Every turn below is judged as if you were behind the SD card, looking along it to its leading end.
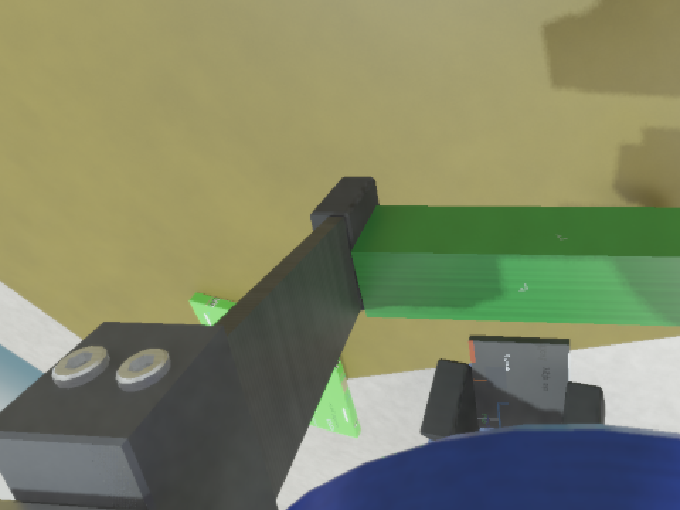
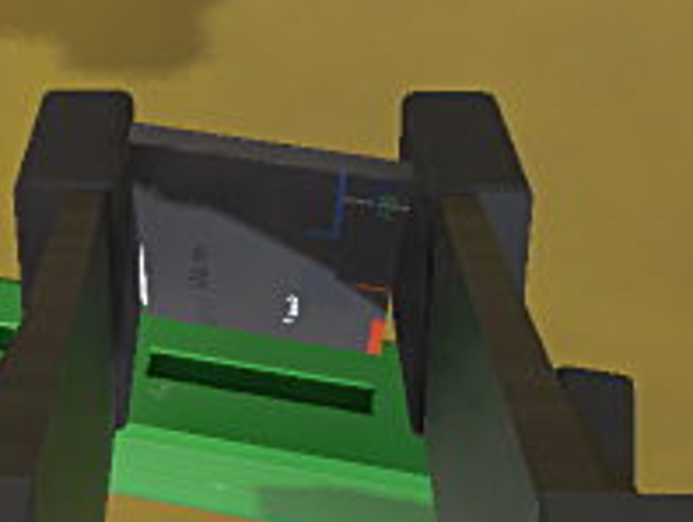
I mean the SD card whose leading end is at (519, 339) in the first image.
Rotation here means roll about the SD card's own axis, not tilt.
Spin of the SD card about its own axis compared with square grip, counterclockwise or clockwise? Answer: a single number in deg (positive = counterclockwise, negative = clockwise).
-9
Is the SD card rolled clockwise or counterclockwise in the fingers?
clockwise
